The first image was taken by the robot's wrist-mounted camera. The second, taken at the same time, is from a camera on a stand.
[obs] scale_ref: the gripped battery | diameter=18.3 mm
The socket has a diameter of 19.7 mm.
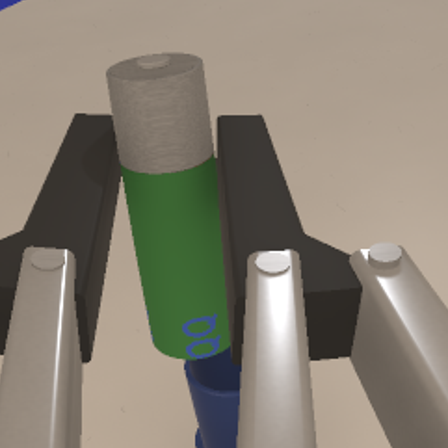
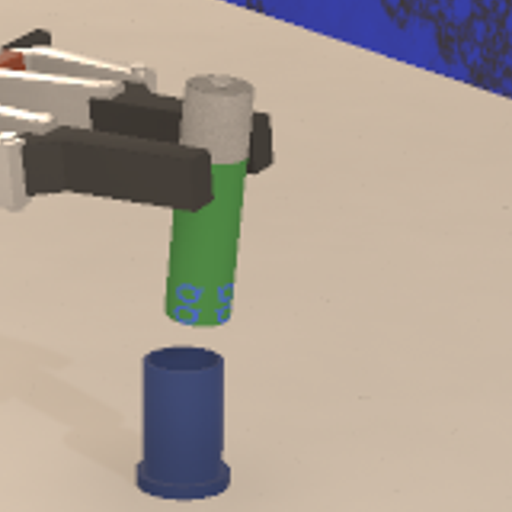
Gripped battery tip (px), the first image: (195, 335)
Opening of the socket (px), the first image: (234, 360)
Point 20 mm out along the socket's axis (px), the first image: (223, 301)
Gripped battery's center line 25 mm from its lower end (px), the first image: (180, 244)
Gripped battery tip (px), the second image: (197, 314)
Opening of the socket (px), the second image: (183, 359)
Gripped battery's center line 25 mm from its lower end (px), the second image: (205, 228)
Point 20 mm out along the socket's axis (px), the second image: (183, 288)
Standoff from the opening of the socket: 1.1 cm
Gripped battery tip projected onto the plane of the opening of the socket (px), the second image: (197, 351)
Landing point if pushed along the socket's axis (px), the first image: (201, 365)
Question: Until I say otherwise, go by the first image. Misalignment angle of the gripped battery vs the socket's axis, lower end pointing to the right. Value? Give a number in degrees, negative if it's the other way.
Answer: -1.9
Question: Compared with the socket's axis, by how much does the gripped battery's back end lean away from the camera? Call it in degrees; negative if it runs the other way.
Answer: 6.6
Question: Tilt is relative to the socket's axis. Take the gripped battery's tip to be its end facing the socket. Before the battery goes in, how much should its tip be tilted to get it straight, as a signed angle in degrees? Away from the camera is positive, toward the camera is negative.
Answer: +6.6°
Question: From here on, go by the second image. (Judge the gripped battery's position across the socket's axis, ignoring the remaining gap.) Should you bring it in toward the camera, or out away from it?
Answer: In toward the camera
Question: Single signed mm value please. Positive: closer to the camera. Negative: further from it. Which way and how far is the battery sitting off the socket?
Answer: -6
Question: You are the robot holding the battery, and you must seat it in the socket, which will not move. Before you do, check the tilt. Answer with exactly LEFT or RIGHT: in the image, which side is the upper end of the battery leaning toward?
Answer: RIGHT
